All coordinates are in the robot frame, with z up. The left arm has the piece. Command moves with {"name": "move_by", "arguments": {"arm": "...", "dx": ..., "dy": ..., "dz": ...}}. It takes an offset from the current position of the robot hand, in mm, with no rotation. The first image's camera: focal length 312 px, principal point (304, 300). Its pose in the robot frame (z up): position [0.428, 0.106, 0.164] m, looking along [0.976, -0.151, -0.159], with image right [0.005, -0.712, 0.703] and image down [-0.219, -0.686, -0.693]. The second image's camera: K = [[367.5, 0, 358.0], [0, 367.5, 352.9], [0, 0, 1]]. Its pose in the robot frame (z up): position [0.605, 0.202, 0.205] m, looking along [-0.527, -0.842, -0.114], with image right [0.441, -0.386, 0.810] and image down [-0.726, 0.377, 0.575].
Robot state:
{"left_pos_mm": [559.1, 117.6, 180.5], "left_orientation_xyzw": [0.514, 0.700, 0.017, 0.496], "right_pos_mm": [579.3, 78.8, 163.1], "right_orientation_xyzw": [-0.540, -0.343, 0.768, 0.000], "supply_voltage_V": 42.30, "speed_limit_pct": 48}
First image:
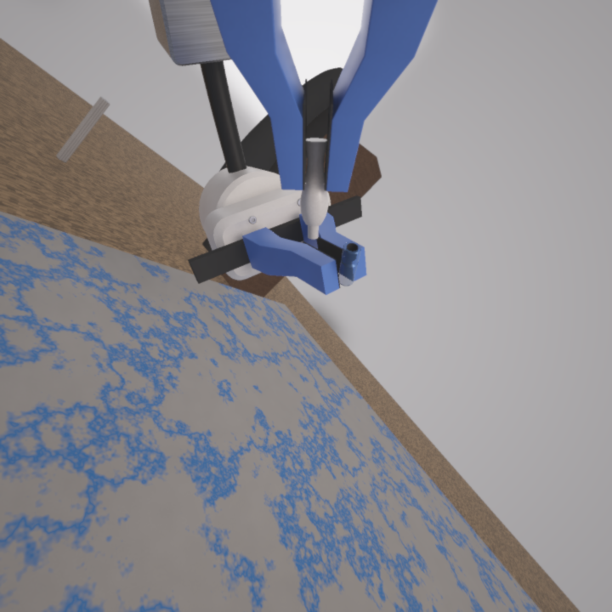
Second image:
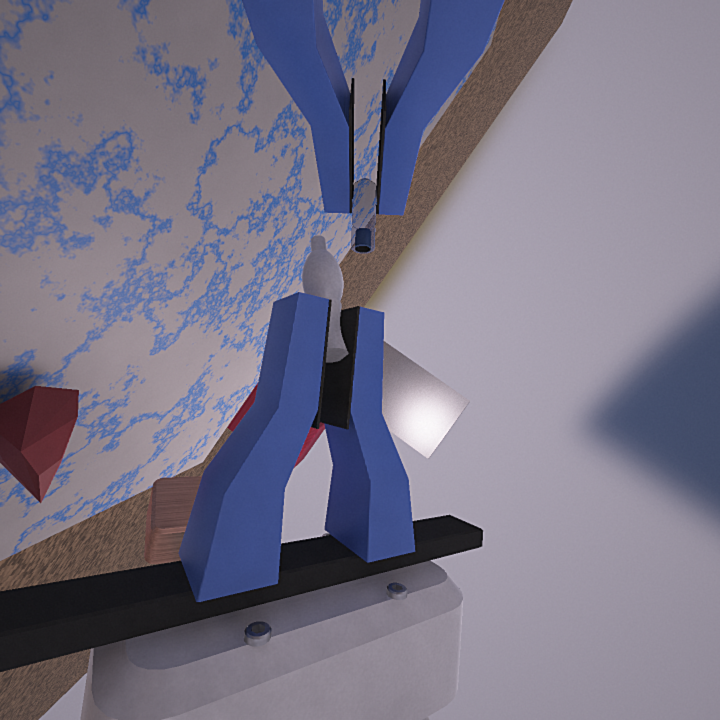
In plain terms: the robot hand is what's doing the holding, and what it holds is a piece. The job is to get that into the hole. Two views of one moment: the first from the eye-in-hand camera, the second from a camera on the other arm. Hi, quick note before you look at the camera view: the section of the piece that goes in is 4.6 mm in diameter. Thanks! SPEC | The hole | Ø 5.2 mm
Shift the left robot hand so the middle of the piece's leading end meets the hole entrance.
{"name": "move_by", "arguments": {"arm": "left", "dx": 0.3, "dy": -15.3, "dz": 9.1}}
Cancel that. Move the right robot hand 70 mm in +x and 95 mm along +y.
{"name": "move_by", "arguments": {"arm": "right", "dx": 70.0, "dy": 95.0, "dz": 0.0}}
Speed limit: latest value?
48%
